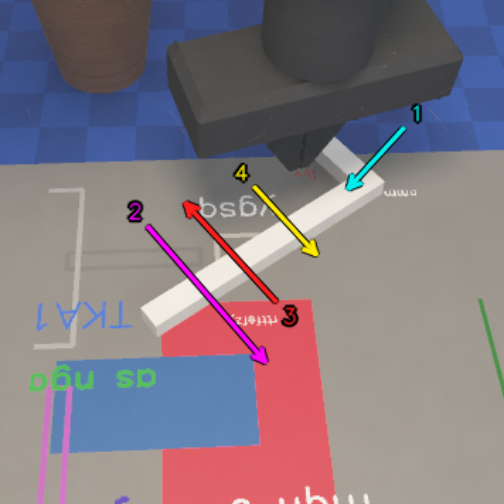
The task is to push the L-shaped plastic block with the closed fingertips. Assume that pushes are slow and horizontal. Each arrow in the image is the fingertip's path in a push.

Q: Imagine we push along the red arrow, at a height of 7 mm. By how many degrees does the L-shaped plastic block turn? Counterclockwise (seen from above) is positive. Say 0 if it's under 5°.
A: -38
